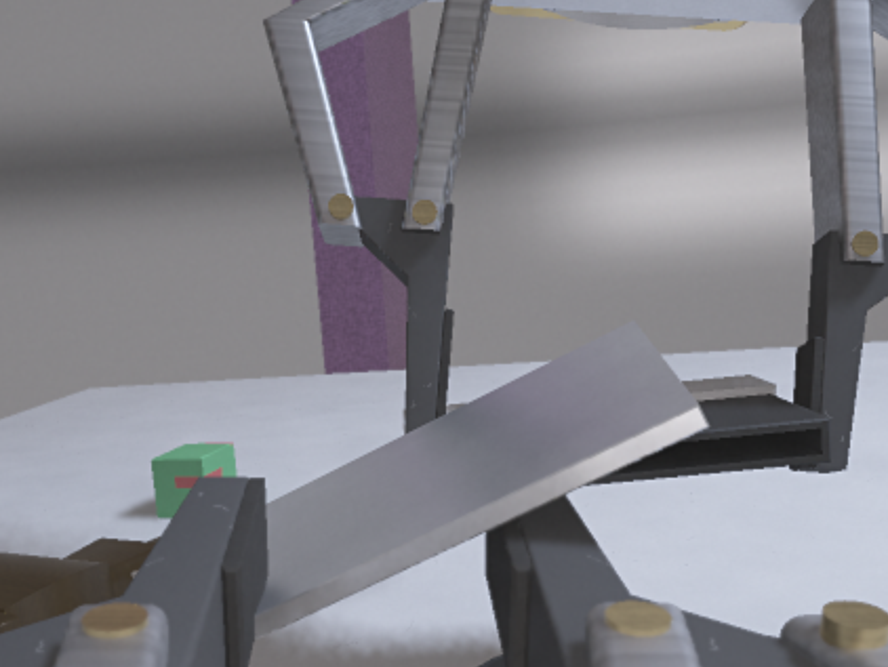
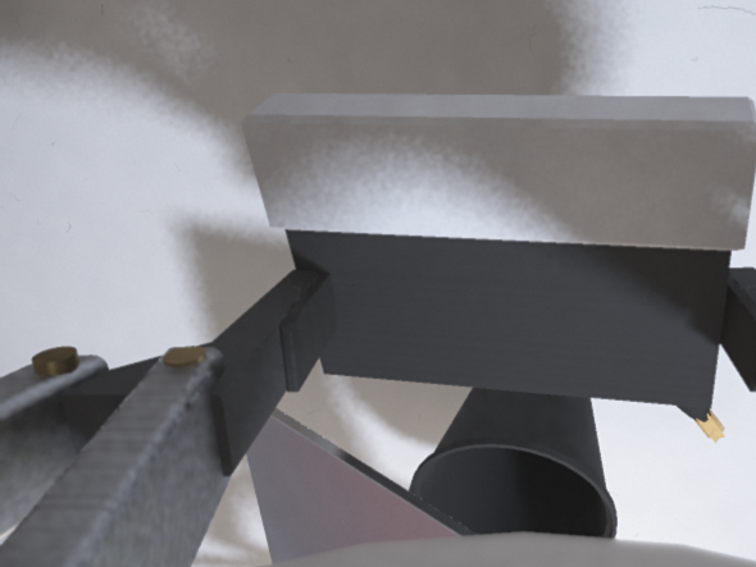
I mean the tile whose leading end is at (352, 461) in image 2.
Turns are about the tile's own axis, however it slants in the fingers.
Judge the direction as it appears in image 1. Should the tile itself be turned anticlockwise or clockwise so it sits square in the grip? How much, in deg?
Clockwise, 27.9°
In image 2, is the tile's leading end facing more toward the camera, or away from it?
Toward
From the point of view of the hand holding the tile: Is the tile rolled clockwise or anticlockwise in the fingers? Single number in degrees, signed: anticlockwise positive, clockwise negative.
27.9
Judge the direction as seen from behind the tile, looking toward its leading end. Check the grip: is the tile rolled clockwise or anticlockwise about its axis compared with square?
Anticlockwise
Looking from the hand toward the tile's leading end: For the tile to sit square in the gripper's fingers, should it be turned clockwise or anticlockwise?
Clockwise
